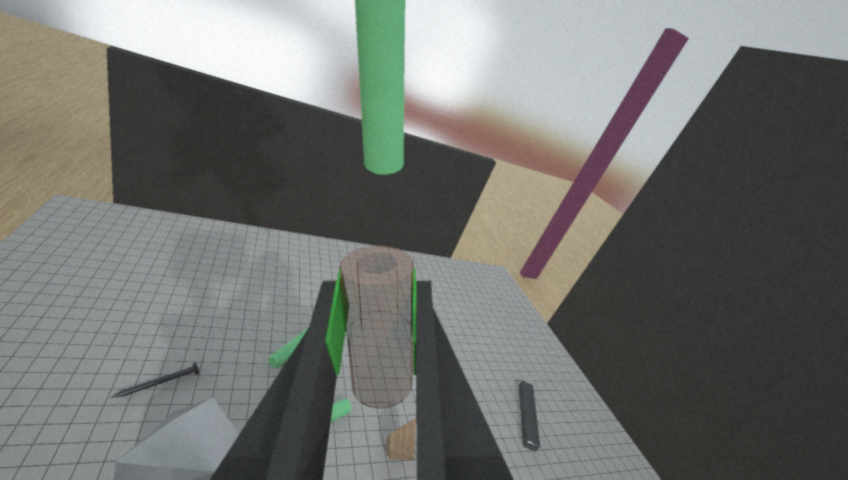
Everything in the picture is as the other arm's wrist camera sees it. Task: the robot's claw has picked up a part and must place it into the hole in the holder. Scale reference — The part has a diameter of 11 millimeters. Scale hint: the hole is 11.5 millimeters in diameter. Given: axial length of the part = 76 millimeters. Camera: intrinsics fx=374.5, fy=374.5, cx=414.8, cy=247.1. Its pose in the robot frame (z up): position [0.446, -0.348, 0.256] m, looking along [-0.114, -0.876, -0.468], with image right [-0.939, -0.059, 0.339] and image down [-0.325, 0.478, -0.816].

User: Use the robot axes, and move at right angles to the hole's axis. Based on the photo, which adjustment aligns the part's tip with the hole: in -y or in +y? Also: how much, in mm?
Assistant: +y, 14.2 mm
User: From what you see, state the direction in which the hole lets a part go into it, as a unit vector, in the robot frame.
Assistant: [-0.33, 0.00, -0.94]
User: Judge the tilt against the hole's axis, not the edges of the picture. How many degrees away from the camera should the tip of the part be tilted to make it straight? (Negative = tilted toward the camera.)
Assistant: -14°
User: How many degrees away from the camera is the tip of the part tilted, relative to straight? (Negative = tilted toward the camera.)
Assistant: 14°
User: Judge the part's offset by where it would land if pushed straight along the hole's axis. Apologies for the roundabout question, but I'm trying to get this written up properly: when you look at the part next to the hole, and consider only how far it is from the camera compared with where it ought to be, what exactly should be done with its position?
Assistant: Move it closer to the camera
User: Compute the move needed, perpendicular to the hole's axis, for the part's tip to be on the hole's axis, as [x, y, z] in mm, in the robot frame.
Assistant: [0.9, 14.2, -0.3]
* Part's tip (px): (384, 165)
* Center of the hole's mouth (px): (376, 262)
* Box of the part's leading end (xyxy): [367, 157, 400, 174]
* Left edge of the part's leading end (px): (367, 166)
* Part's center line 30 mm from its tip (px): (381, 52)
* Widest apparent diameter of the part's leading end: 34 px
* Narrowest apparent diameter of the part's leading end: 17 px
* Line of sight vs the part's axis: 60°
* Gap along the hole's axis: 24.0 mm
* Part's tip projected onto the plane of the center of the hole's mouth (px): (386, 239)
